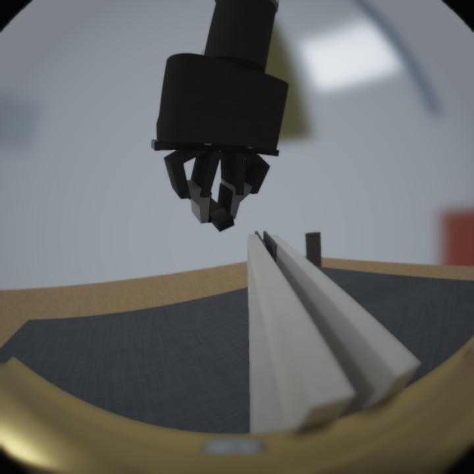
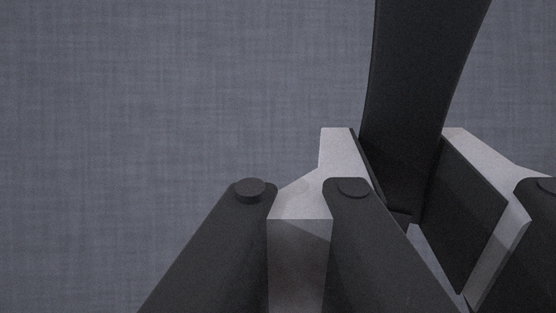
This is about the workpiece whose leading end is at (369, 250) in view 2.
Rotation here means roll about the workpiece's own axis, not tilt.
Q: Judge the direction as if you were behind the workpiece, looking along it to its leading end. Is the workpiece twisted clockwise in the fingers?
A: Yes
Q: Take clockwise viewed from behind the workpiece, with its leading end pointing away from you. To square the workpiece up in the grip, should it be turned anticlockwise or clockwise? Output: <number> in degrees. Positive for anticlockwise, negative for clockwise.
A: 18
